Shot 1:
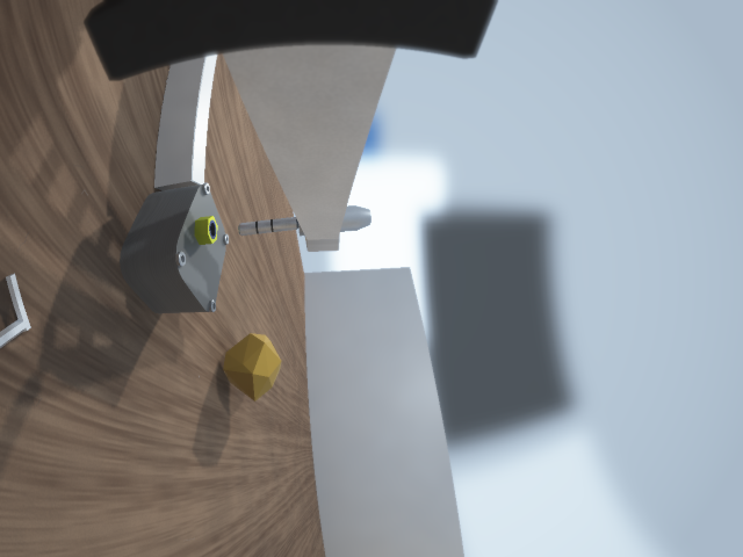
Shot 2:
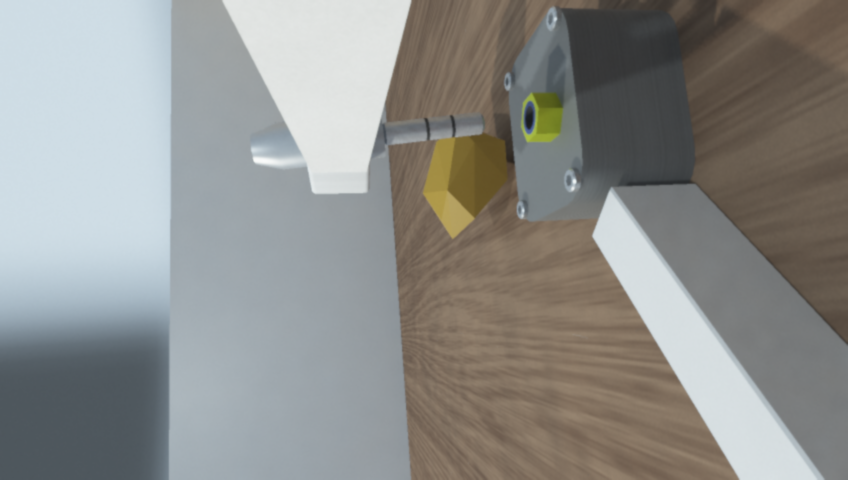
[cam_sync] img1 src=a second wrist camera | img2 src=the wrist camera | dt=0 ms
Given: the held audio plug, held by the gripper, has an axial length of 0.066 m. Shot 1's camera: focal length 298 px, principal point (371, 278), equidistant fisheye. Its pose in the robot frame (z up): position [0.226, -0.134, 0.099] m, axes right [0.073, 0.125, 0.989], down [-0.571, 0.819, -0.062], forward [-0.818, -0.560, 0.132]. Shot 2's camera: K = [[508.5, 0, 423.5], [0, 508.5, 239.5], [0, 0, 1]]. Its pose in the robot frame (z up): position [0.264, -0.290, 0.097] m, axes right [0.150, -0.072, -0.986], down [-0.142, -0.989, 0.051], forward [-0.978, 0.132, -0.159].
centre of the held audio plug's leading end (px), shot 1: (239, 229)
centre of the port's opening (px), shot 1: (212, 229)
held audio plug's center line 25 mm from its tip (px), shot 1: (288, 224)
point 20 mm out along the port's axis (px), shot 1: (250, 225)
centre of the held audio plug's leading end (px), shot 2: (482, 122)
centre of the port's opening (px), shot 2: (529, 117)
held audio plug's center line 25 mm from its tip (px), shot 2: (399, 132)
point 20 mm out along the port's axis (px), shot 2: (463, 118)
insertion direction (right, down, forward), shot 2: [0.99, -0.05, 0.16]
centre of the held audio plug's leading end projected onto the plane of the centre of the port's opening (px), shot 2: (526, 122)
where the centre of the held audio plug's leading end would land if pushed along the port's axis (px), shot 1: (214, 232)
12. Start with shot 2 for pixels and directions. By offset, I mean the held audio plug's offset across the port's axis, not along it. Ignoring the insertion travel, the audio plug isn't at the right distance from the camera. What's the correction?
Bring it closer to the camera.
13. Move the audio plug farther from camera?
No
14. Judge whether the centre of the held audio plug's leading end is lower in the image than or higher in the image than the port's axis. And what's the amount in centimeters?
0.1 cm lower
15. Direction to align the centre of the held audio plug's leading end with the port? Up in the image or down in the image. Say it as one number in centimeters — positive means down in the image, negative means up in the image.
-0.1
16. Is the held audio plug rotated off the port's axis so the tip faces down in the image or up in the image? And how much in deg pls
5 deg up
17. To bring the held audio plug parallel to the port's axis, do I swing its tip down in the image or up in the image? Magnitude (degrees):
5 deg down
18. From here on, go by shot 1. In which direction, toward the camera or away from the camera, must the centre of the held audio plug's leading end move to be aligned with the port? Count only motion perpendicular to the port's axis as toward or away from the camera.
toward
